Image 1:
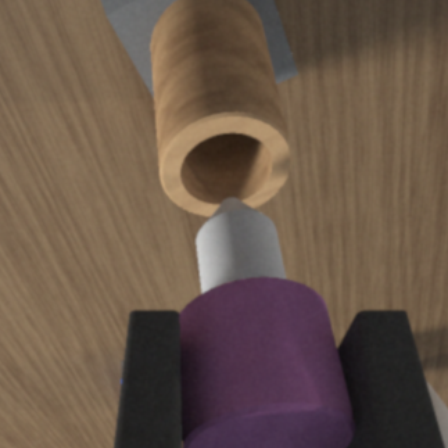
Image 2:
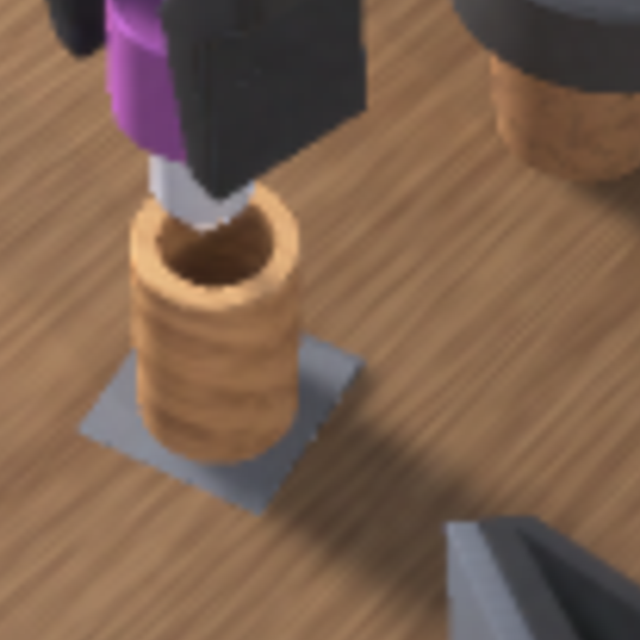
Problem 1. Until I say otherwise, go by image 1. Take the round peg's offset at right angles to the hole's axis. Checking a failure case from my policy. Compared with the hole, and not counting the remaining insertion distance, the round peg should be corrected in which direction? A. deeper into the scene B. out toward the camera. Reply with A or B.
B

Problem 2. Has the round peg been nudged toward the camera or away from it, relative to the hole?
Away from it
